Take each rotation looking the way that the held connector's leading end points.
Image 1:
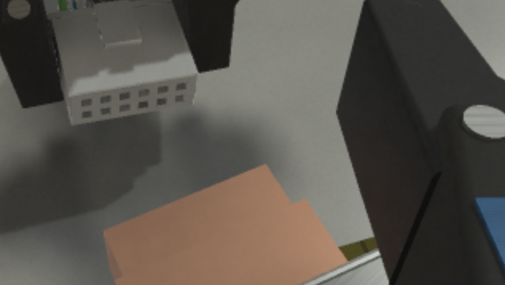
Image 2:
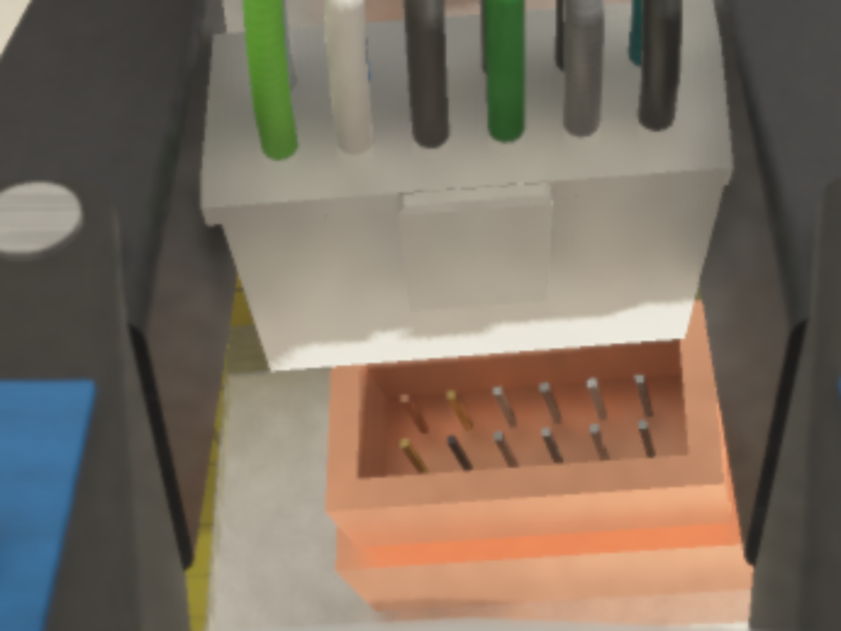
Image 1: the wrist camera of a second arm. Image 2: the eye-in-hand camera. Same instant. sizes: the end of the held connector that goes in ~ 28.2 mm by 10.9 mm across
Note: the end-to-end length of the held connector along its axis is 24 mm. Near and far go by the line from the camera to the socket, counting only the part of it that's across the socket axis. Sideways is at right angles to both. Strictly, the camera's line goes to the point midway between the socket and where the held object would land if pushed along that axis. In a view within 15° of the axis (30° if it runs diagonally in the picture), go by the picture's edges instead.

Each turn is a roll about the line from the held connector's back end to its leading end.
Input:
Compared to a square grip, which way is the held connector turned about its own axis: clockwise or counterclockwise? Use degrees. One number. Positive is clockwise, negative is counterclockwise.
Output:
-4
